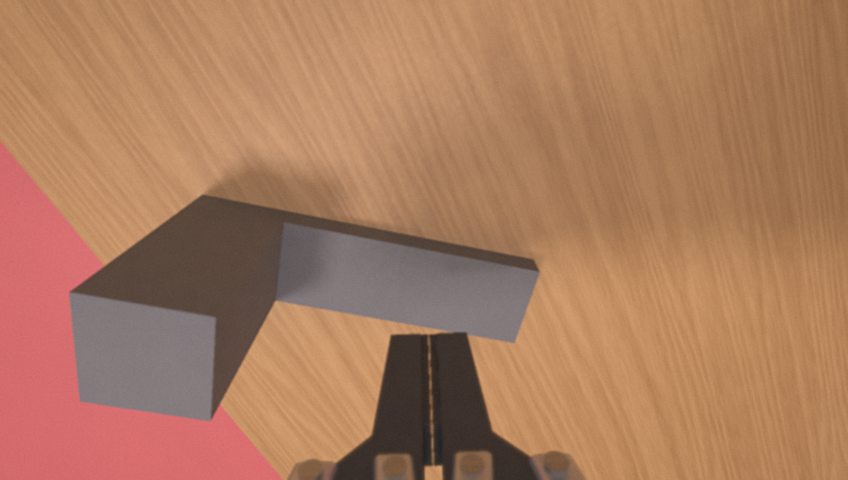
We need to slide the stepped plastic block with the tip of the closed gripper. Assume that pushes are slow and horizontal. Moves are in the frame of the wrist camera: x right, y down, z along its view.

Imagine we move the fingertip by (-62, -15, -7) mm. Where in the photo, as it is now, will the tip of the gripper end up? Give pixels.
(191, 302)

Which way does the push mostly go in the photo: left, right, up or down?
left

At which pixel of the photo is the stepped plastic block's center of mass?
(276, 285)

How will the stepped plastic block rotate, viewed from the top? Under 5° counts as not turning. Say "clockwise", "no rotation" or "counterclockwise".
counterclockwise

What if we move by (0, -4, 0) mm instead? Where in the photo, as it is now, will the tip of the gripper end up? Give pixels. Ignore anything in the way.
(429, 339)

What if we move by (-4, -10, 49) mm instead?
(416, 295)
